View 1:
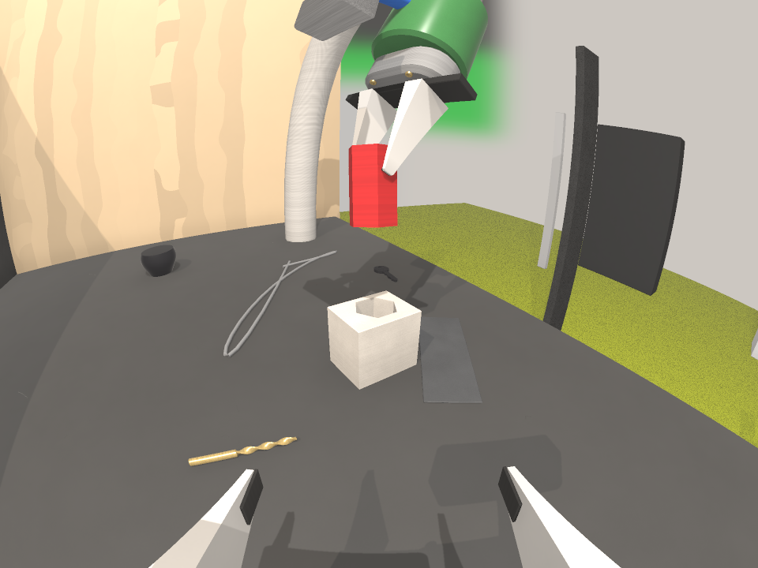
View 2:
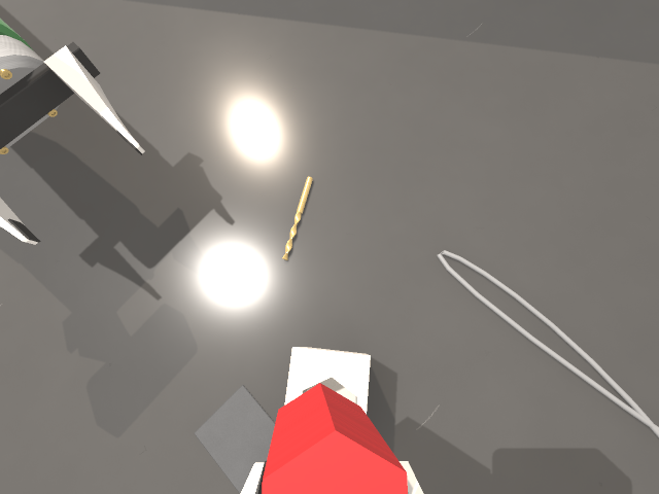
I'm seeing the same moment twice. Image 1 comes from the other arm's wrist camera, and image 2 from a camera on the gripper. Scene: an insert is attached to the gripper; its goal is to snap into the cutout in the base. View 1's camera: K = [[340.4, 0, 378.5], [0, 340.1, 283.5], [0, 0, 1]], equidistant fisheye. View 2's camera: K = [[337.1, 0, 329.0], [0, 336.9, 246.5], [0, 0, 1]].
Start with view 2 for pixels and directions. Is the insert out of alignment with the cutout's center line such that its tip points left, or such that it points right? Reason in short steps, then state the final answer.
Tip at (320, 434)
30 mm back along its center line: (327, 474)
If it were straight, that would be at (311, 464)
The difference has a component of 16.2 px right
At about 3.98 px/mm, that's 16.2 / 3.98 = 4.1 mm
Its tail end leans asin(4.1 / 30) = 8° that way, so its tip points left
So: left
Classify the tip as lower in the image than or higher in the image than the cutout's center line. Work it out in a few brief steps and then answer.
Tip at (320, 434), cutout at (328, 411)
Gap along the axis ≈ 60.1 mm
Pushed straight in, it lands at (329, 404)
Its miss has a component of 7.2 px up in the image
Scale that way ≈ 2.16 px/mm
Offset = 7.2 / 2.16 = 3.3 mm
So: higher
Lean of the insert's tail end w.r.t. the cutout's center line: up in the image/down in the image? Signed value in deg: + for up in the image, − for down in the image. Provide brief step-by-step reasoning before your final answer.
Tip at (320, 434)
30 mm back along its center line: (327, 474)
If it were straight, that would be at (311, 464)
The difference has a component of 10.5 px down in the image
At about 4.57 px/mm, that's 10.5 / 4.57 = 2.3 mm
Its tail end leans asin(2.3 / 30) = 4° that way, so its tip points up in the image
So: -4
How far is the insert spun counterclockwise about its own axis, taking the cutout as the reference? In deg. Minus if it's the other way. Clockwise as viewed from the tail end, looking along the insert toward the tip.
7
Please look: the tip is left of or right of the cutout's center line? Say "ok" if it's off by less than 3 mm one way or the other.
ok
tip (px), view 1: (373, 225)
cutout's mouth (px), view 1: (375, 307)
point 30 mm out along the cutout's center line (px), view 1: (376, 267)
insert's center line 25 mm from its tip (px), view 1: (372, 187)
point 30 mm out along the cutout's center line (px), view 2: (324, 424)
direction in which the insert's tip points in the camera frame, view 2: [-0.09, 0.21, 0.97]
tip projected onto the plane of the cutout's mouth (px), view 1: (371, 308)
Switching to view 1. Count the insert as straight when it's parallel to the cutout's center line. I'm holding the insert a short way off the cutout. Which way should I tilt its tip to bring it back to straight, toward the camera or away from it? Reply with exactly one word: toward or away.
away
